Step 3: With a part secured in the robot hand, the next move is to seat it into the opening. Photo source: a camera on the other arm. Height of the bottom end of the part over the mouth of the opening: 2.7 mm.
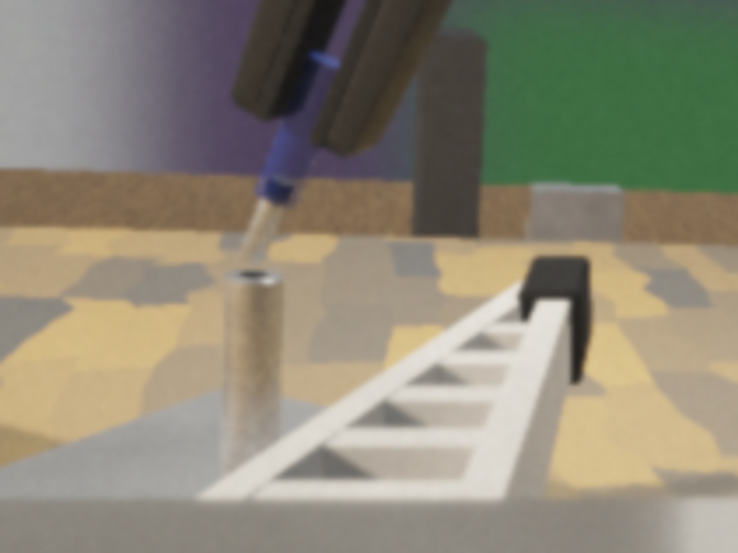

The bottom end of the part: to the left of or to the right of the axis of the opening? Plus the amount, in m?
0.000 m

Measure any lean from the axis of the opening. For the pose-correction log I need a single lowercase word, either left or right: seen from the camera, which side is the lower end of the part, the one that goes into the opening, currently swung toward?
left

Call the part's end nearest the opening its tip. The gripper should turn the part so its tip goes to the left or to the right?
So the tip goes to the right.

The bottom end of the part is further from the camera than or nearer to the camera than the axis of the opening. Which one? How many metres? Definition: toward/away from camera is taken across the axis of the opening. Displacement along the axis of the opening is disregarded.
Can't tell exactly from this view: somewhere between 0.005 m nearer and 0.005 m further. I'd look again from closer, or from another side.

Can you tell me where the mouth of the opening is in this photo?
x=253, y=274

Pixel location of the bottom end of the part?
x=250, y=258

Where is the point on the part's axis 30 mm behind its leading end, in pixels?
x=326, y=72

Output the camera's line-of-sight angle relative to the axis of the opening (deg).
77°

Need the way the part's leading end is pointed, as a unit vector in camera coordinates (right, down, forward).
[-0.42, 0.88, 0.21]

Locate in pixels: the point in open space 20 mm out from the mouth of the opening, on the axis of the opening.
x=255, y=140

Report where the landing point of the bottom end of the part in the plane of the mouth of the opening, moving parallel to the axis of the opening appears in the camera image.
x=250, y=276

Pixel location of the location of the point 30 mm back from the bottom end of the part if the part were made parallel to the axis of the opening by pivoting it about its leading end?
x=253, y=52
